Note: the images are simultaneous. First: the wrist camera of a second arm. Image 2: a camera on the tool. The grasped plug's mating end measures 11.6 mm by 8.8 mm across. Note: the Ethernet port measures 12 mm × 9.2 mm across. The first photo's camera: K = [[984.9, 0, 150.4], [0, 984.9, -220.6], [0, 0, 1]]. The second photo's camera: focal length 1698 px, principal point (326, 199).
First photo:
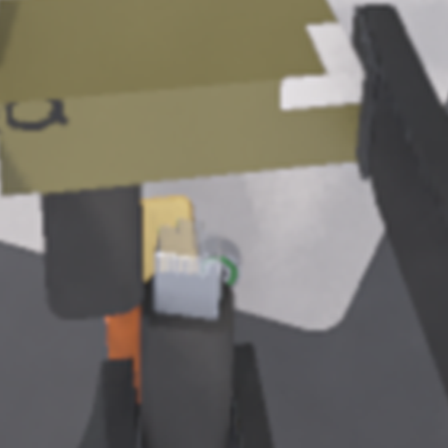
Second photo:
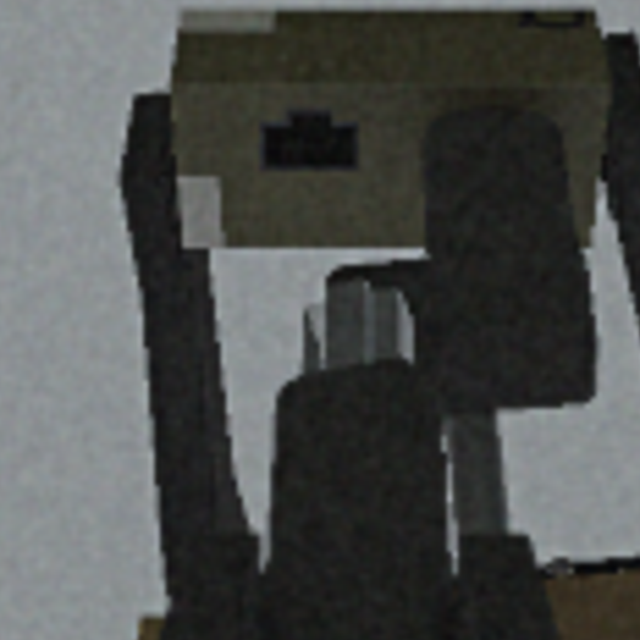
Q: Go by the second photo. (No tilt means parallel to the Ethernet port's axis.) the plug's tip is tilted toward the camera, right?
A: no
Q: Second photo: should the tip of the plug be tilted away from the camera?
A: no
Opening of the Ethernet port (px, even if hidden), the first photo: (225, 99)
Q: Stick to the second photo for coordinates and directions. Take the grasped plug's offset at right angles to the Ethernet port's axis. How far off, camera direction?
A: 1.8 mm too far from the camera.
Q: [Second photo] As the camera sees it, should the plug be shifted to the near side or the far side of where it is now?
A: the near side
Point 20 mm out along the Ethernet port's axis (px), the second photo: (305, 246)
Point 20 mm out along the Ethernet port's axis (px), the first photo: (222, 188)
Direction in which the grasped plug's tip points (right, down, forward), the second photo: [0.01, -0.61, 0.79]
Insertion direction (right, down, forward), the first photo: [0.00, -0.93, -0.37]
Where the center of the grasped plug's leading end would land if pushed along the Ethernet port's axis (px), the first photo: (190, 110)
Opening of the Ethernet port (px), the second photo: (309, 147)
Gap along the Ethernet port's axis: 30.0 mm
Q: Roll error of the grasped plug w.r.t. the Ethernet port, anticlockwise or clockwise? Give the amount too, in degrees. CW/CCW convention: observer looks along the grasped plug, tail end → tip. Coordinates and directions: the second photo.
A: 16° anticlockwise
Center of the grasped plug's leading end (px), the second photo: (359, 314)
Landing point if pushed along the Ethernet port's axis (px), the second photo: (359, 159)
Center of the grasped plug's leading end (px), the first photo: (188, 242)
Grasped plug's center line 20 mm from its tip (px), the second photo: (359, 436)
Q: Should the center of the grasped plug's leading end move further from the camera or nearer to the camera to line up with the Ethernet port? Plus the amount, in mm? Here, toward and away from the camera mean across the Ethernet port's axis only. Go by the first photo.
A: 3.2 mm further
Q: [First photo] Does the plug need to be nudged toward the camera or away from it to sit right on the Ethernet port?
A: Away from it
